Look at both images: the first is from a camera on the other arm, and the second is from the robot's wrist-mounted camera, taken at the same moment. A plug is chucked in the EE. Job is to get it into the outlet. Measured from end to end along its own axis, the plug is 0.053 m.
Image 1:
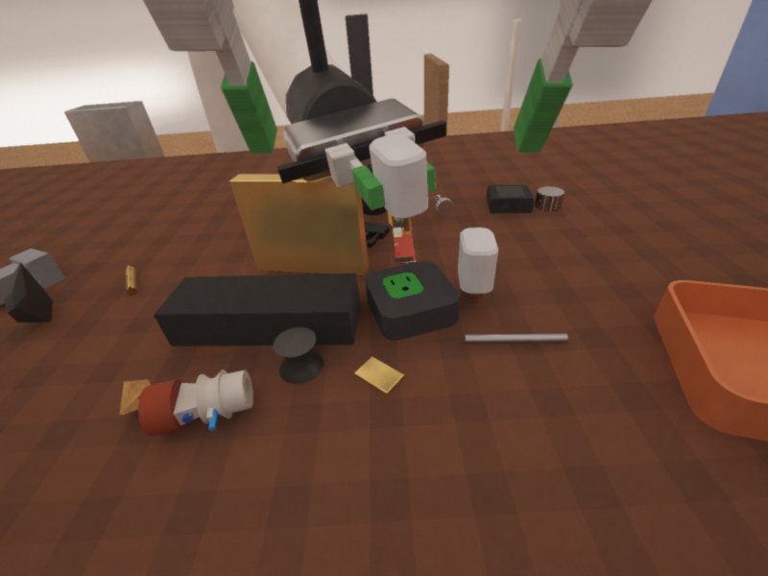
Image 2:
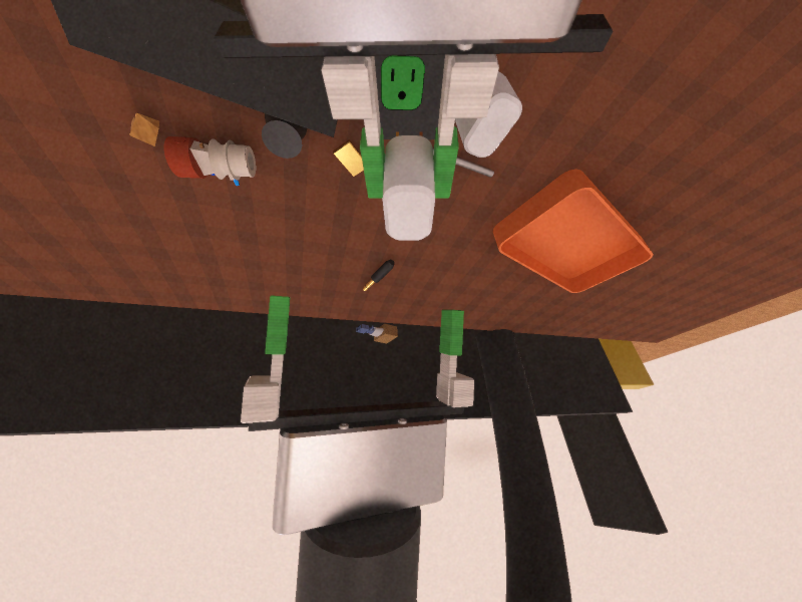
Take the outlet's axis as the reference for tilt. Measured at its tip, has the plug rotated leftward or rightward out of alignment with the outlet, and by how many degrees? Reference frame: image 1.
Rightward, 3°
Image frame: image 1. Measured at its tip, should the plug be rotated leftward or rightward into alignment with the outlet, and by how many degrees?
Leftward, 3°
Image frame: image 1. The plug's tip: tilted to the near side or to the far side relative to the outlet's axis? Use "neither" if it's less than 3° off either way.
far side
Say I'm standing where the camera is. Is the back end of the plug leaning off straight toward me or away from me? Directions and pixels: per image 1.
Toward
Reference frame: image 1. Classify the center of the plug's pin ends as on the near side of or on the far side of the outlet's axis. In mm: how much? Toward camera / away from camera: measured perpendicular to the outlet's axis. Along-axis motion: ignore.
7.9 mm to the near side
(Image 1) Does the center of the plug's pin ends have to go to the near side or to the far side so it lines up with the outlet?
far side
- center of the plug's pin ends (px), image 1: (404, 225)
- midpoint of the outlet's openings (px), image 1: (402, 284)
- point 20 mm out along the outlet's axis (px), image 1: (401, 261)
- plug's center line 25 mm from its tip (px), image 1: (400, 191)
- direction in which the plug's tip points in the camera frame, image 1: [0.12, 0.72, 0.69]
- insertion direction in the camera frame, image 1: [0.06, 0.80, 0.59]
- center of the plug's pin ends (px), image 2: (409, 145)
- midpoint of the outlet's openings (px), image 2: (402, 84)
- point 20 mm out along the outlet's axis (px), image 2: (405, 100)
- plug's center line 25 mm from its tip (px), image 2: (408, 177)
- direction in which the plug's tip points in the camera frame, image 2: [0.02, -0.91, 0.42]
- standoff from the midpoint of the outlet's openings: 52.6 mm
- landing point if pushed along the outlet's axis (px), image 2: (401, 99)
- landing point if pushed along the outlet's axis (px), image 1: (406, 290)
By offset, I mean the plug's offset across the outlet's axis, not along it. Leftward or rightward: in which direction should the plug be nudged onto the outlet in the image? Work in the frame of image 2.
Rightward
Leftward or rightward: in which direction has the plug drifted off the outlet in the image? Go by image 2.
Leftward
